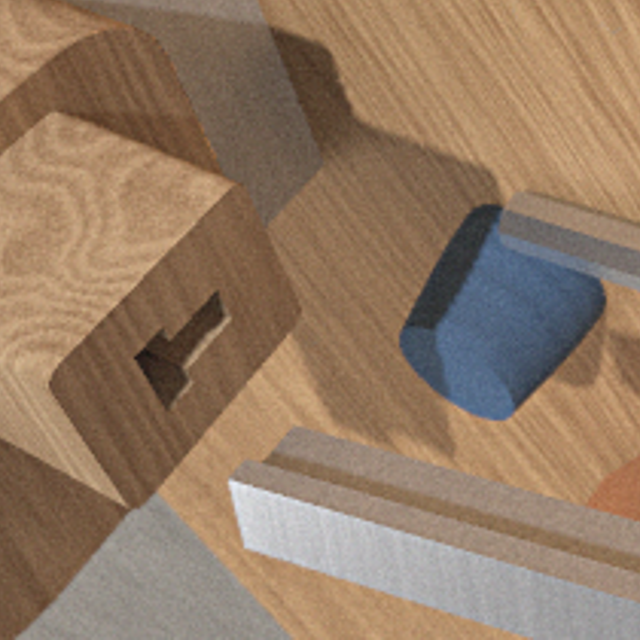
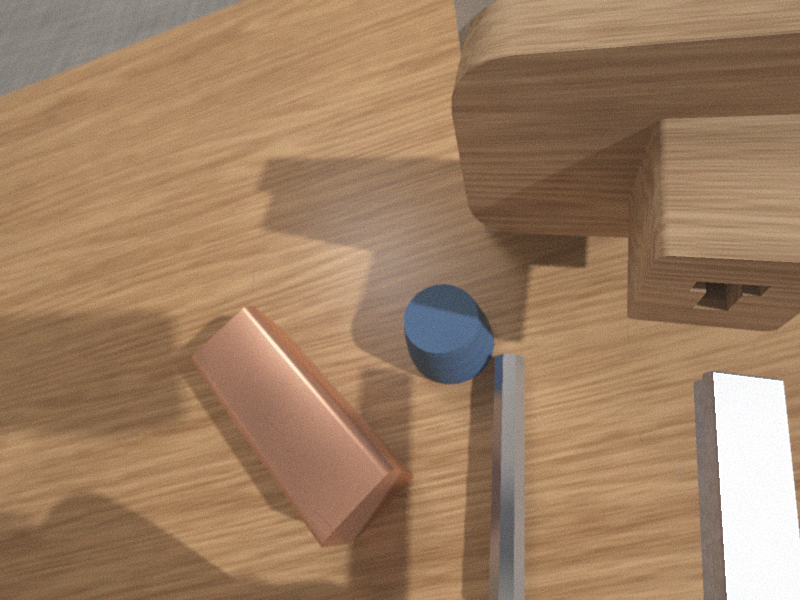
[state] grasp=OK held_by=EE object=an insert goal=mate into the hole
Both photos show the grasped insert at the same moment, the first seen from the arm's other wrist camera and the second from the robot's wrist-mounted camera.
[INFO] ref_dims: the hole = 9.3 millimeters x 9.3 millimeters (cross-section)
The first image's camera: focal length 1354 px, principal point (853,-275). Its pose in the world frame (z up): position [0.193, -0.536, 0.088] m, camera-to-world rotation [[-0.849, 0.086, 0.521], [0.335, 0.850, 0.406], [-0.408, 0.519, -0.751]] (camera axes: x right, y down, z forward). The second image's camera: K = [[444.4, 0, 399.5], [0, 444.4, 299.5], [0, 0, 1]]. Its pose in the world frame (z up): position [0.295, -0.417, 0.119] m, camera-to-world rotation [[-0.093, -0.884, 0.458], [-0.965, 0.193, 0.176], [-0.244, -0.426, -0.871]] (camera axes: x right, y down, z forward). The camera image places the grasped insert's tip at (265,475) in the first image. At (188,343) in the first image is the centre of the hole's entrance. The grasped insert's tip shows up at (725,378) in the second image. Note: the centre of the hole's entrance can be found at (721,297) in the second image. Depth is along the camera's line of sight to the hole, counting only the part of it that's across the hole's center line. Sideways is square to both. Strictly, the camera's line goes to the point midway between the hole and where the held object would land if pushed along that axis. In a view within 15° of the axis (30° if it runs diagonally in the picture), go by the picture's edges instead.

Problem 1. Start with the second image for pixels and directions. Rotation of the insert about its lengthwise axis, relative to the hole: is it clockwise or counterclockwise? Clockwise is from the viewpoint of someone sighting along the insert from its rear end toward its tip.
clockwise
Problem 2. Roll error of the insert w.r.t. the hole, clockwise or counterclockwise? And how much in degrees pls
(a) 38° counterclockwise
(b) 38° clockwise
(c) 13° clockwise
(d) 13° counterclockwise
c
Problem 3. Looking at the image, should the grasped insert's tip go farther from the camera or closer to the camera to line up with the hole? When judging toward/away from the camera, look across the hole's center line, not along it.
farther
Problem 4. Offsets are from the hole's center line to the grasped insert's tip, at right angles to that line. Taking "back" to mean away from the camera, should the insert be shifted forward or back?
back
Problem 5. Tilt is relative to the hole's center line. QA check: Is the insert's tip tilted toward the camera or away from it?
The tip is tilted 8° toward the camera.
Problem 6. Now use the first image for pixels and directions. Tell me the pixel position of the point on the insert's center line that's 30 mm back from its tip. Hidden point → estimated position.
(557,561)
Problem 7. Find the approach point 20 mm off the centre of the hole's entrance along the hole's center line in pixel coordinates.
(346,419)
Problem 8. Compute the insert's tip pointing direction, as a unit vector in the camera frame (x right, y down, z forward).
[-0.95, -0.08, 0.30]
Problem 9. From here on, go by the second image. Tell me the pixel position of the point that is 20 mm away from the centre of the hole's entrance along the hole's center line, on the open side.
(730,427)
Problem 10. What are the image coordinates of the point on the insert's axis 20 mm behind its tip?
(737,545)
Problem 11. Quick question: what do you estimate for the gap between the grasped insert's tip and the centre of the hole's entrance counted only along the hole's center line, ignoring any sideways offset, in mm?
15.1 mm
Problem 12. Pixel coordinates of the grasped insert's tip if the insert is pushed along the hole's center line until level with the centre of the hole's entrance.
(718,277)
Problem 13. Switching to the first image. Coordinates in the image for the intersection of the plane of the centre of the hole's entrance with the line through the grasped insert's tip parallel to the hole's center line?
(146,414)
